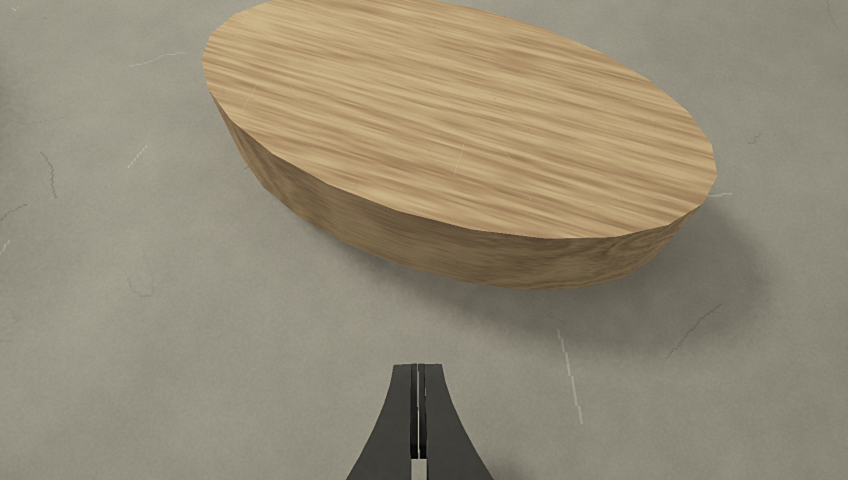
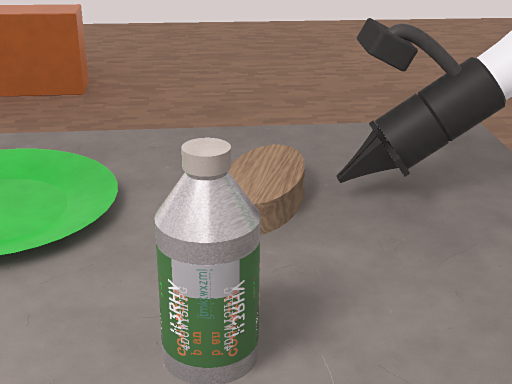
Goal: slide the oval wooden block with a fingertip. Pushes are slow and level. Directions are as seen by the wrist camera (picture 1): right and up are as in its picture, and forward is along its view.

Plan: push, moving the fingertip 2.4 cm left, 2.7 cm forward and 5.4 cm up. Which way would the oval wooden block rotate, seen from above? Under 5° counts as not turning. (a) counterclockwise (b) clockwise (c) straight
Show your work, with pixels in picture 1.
The push goes from [417, 369] to [329, 150].
In picture 1, it goes mostly up.
The center of mass is at [443, 136]. Projected to the push's height, it's at [444, 117].
The push's line passes left of the center of mass.
Pushing up, left of the center of mass, turns it clockwise.
Answer: b

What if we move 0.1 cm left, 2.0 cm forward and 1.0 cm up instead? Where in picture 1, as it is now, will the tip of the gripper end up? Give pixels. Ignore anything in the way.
[415, 315]

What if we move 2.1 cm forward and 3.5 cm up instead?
[418, 216]
